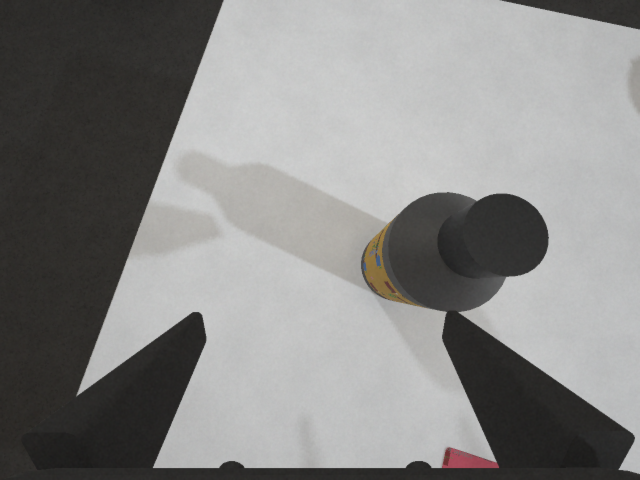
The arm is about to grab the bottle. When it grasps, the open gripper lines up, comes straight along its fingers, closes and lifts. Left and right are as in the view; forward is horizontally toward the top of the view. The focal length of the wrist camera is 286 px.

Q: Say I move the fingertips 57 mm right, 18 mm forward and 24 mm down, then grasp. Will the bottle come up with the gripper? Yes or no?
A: Yes
